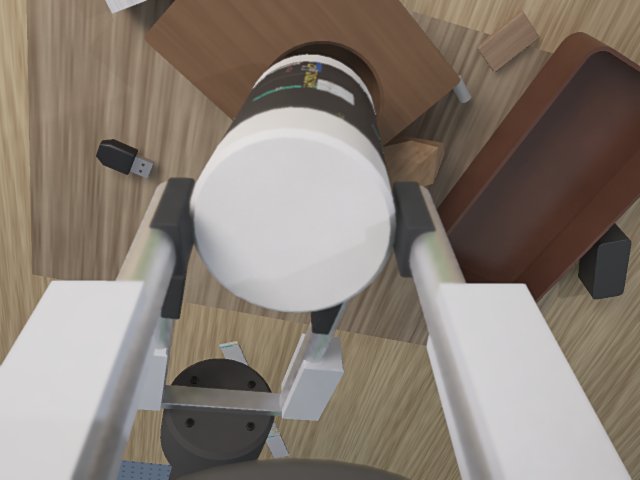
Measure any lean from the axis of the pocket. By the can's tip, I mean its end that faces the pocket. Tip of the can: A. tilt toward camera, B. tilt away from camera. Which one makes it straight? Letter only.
A
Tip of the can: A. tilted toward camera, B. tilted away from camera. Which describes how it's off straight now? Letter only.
B
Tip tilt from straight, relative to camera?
6° away from the camera.
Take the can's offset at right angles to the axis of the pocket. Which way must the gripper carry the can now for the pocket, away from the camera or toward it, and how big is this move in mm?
Away from the camera, 4 mm.
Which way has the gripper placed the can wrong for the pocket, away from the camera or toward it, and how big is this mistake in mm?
Toward the camera, 4 mm.
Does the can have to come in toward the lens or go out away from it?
out
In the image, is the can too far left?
Yes
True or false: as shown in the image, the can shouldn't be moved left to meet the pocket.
True
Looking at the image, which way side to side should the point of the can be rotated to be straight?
Left
